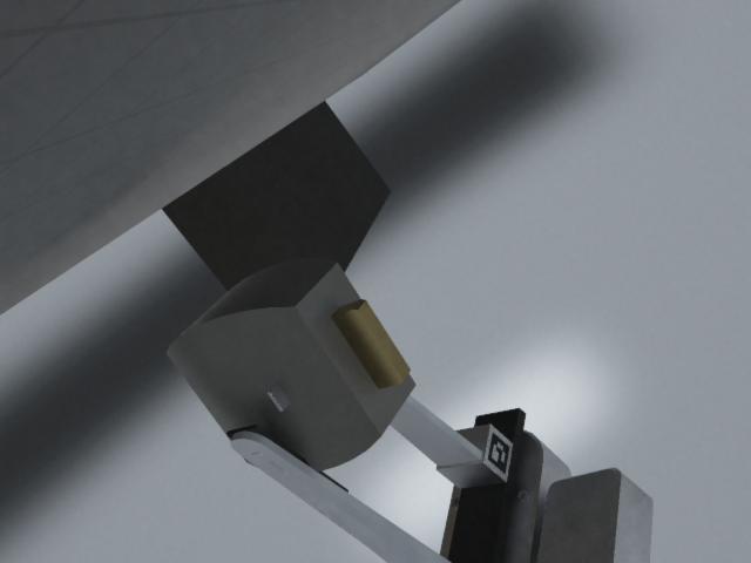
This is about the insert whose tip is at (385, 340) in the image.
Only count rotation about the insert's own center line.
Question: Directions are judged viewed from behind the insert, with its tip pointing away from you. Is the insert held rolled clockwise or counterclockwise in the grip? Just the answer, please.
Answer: counterclockwise
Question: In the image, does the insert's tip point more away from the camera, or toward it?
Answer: toward
